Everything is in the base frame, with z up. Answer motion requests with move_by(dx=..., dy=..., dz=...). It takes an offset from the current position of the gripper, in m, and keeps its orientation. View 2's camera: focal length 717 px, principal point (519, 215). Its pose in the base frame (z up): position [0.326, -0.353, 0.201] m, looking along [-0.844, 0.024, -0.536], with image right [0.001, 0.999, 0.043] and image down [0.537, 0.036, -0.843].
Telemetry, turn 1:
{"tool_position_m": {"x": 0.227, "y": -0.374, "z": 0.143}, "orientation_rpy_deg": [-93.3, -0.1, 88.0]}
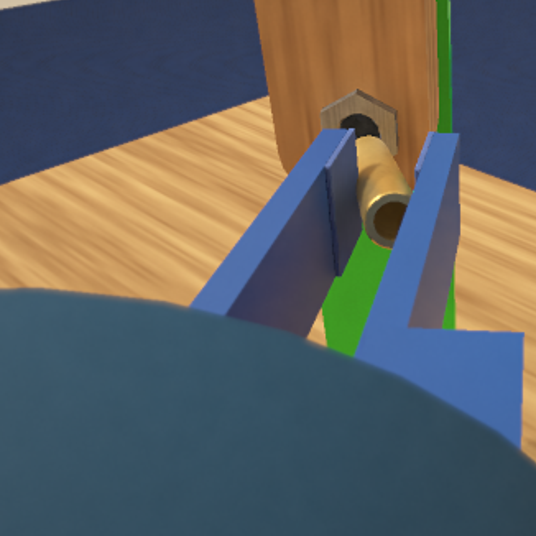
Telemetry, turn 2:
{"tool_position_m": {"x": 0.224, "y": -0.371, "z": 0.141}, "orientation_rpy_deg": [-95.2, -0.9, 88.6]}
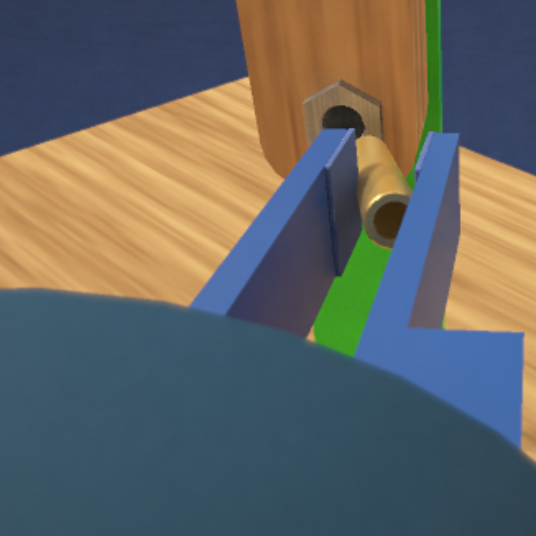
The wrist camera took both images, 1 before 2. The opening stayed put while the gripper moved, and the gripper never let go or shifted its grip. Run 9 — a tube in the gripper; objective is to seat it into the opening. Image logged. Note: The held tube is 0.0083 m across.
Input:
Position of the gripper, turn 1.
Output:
{"x": 0.227, "y": -0.374, "z": 0.143}

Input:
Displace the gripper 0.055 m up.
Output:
move_by(dx=0.000, dy=0.000, dz=0.055)
